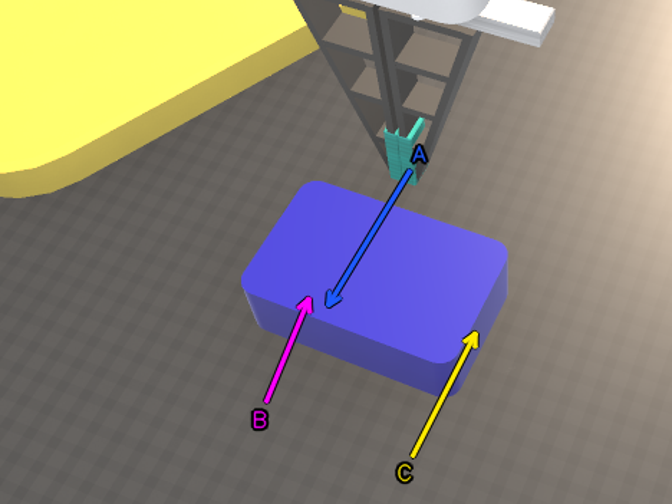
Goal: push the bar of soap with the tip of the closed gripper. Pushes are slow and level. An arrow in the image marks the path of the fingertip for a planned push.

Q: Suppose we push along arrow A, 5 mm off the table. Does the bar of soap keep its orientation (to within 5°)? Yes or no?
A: No
